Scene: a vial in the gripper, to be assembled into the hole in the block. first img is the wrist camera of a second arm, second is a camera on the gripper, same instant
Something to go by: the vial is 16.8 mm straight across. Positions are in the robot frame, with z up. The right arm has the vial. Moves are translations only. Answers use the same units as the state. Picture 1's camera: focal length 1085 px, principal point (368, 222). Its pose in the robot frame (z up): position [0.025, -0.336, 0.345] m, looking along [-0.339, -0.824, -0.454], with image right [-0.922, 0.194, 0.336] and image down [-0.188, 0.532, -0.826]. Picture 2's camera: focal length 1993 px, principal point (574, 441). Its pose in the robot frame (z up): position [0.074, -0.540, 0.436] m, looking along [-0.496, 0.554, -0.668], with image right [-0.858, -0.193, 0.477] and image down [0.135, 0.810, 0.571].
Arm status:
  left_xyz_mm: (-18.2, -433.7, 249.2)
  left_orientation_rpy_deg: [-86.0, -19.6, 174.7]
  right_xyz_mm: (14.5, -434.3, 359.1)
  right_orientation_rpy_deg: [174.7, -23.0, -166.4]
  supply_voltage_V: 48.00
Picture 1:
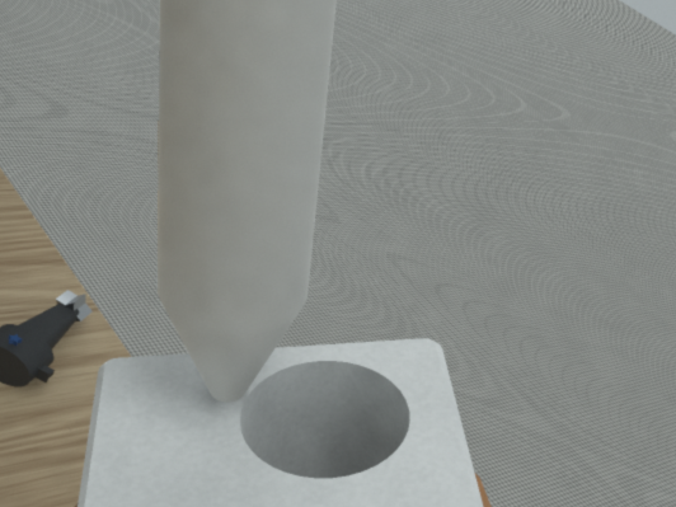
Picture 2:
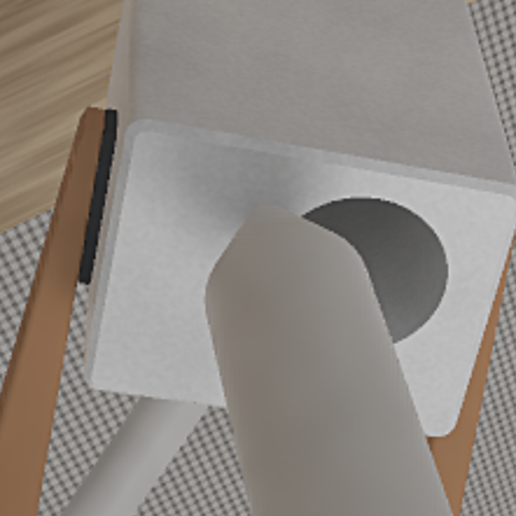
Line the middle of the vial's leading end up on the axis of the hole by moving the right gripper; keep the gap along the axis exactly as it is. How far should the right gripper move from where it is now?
(-10.1, 6.1, 3.6)

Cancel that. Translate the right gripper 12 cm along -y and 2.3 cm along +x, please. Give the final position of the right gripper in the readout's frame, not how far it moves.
(37.5, -554.3, 359.1)
